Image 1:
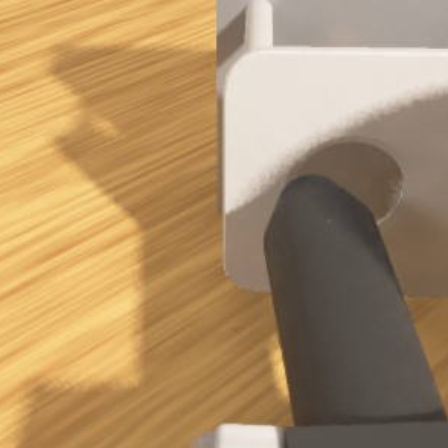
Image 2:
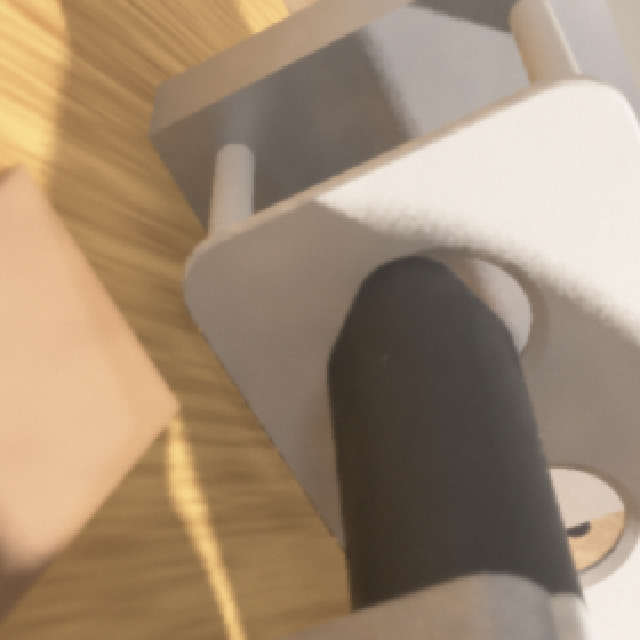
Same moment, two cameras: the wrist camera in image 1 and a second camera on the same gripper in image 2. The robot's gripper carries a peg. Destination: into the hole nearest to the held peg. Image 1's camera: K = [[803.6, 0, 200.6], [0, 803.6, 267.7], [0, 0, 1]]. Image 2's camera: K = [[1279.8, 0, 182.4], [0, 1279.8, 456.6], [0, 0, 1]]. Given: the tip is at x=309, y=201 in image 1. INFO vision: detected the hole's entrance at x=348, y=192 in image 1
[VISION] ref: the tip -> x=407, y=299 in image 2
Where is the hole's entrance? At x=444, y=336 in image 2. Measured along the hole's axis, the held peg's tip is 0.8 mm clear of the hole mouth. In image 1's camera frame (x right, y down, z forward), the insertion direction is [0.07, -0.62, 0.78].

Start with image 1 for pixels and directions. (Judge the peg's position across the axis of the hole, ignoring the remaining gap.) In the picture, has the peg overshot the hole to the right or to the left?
It has overshot to the left.
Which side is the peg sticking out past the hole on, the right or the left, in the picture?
left
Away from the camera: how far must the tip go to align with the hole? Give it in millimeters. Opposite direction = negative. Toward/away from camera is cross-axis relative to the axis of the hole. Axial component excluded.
-0.4
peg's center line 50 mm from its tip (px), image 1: x=367, y=416
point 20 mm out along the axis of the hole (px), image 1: x=358, y=262
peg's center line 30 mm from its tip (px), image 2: x=445, y=499
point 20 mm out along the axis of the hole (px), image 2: x=462, y=447
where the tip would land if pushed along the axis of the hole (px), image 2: x=407, y=295
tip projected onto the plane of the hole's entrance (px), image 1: x=309, y=198
